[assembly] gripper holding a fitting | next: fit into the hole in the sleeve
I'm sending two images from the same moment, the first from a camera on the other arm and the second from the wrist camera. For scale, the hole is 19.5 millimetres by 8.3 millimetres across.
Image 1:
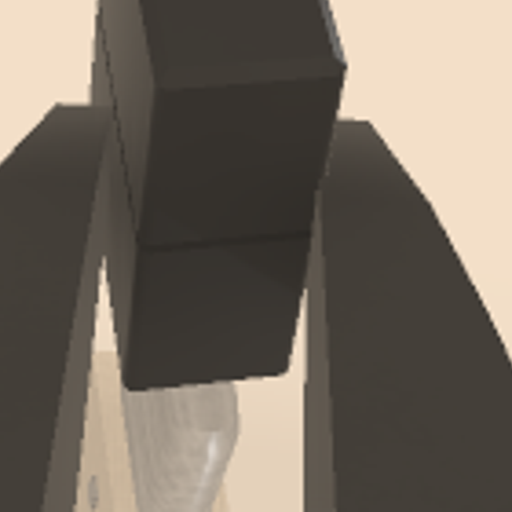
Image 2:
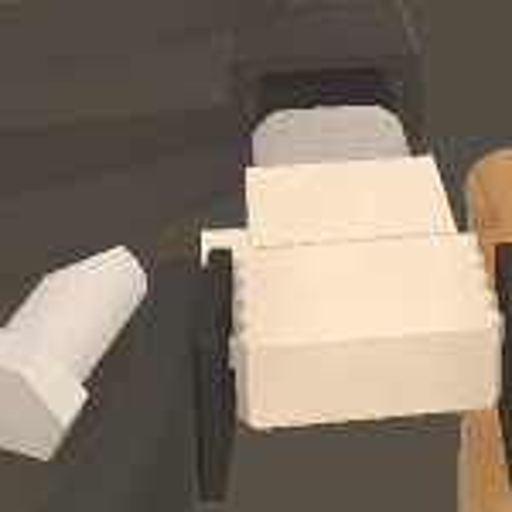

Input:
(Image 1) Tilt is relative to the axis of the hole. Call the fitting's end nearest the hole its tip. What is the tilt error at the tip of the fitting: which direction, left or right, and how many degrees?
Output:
Right, 6°

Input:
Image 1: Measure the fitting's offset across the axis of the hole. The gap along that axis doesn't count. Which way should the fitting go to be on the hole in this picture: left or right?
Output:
left
